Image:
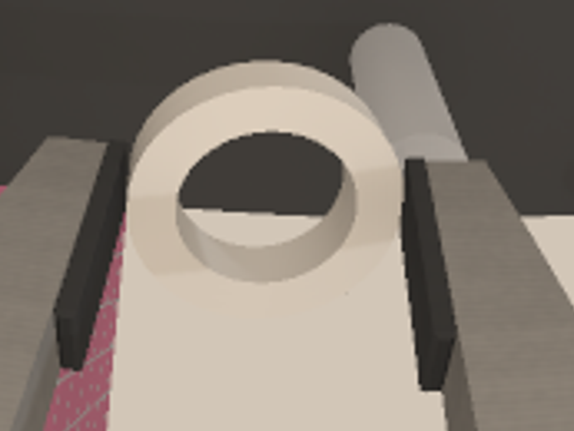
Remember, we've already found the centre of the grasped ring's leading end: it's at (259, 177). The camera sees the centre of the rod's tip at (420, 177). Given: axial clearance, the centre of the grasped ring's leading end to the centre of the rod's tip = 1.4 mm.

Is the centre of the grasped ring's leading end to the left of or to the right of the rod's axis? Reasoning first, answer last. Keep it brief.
Leading end at (259, 177), rod at (420, 177)
Gap along the axis ≈ 1.4 mm
Pushed straight on, it lands at (260, 168)
Its miss has a component of 159.0 px to the left
Scale that way ≈ 13.15 px/mm
Offset = 159.0 / 13.15 = 12.1 mm
So: Left
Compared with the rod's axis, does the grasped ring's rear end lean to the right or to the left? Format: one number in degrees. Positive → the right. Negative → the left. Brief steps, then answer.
Leading end at (259, 177)
10 mm back along its center line: (275, 245)
If it were straight, that would be at (254, 245)
The difference has a component of 20.2 px to the right
At about 15.39 px/mm, that's 20.2 / 15.39 = 1.3 mm
Its rear end leans asin(1.3 / 10) = 7° that way, so its leading end points to the left
So: 7
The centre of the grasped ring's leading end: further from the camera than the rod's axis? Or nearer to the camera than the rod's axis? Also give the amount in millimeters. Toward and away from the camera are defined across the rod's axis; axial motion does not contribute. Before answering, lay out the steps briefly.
Leading end at (259, 177), rod at (420, 177)
Gap along the axis ≈ 1.4 mm
Pushed straight on, it lands at (260, 168)
Its miss has a component of 26.3 px nearer to the camera
Scale that way ≈ 11.12 px/mm
Offset = 26.3 / 11.12 = 2.4 mm
So: Nearer, 2.4 mm
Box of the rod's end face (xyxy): [371, 134, 469, 218]
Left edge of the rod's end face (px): (371, 183)
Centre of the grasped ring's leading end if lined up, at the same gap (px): (423, 185)
